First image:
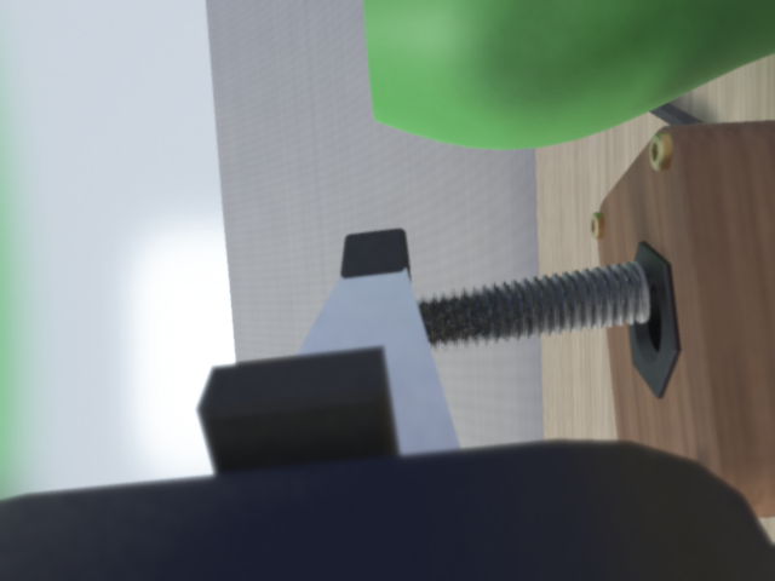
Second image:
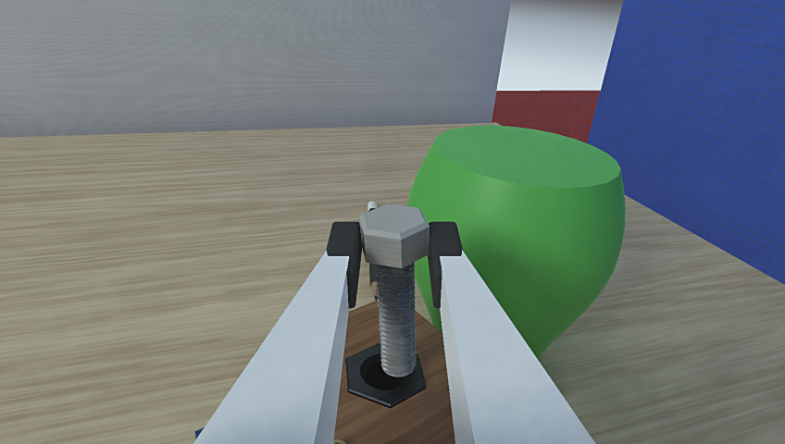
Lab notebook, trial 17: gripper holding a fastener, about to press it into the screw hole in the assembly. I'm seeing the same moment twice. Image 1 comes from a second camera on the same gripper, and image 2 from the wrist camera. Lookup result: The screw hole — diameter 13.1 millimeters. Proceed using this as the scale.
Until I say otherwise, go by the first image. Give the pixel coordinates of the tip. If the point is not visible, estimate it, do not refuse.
(641, 291)

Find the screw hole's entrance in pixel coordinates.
(646, 318)

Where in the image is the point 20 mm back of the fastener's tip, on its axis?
(533, 307)

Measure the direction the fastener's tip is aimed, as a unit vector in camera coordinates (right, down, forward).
[0.99, -0.15, -0.05]

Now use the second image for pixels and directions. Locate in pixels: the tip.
(398, 365)

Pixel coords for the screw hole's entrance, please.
(385, 371)

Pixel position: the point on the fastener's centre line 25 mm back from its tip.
(396, 306)

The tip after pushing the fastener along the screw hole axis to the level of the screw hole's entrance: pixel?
(398, 366)

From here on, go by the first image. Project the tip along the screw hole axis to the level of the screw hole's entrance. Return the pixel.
(645, 291)

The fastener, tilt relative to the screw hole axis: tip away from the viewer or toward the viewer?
Toward

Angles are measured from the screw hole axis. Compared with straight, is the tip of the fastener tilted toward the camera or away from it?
The tip is tilted 2° toward the camera.

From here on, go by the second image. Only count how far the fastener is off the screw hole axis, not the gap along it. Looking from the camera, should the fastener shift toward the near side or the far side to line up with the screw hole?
Near side

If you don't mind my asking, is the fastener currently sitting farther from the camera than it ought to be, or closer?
farther

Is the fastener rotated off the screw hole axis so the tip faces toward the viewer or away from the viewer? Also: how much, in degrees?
1° away
